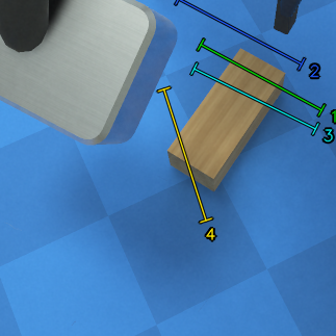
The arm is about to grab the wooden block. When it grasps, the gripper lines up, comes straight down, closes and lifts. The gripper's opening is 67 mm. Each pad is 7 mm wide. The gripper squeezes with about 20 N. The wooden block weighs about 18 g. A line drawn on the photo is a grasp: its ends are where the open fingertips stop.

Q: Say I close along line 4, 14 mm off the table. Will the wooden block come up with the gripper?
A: No.
